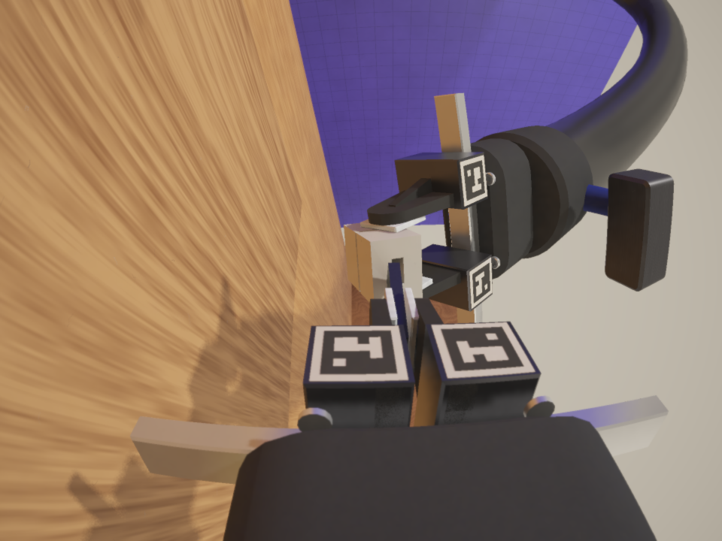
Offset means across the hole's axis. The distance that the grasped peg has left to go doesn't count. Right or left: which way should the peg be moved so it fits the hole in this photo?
right

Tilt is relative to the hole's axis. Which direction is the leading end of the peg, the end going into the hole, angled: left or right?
right

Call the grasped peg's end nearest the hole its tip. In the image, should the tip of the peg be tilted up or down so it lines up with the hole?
down

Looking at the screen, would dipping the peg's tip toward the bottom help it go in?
Yes

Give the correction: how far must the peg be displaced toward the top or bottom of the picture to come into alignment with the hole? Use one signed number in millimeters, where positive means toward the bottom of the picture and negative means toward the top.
+1 mm

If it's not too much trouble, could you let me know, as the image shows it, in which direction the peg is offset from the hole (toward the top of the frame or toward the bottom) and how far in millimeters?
Toward the top of the frame, 1 mm
